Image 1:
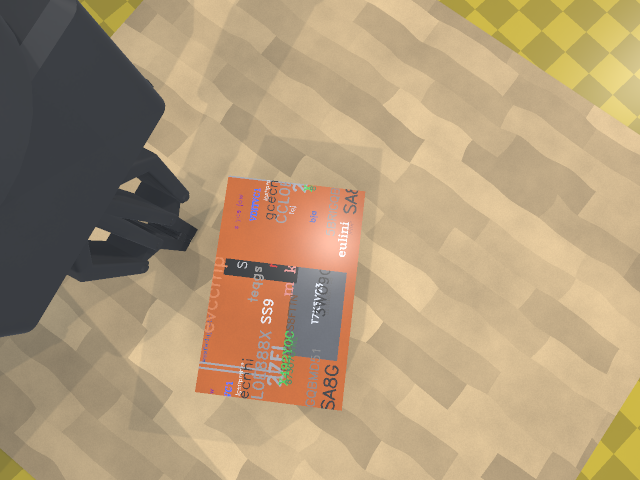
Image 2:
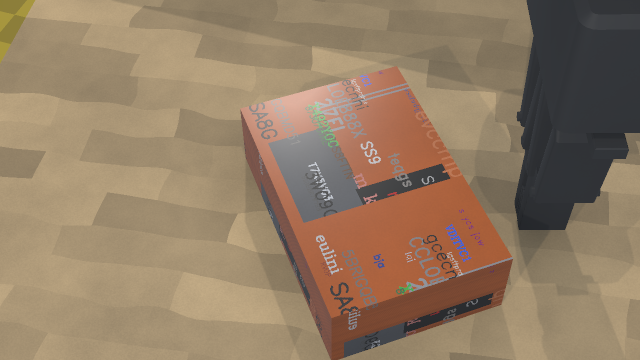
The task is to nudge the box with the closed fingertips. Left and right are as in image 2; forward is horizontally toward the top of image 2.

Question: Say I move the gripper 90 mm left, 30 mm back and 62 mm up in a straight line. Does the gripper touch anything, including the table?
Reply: Yes
